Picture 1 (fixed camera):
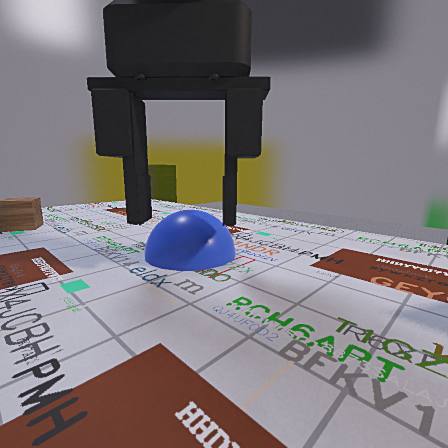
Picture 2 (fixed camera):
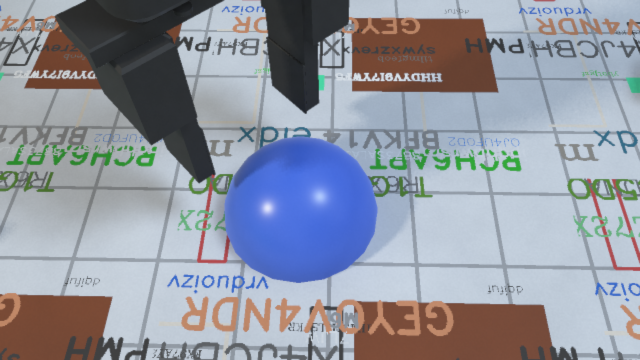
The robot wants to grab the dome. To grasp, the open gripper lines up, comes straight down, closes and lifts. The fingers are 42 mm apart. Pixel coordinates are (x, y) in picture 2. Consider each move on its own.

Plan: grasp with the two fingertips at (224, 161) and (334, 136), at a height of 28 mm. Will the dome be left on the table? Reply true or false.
true

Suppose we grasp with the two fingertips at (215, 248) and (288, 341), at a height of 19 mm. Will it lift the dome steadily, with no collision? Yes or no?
No
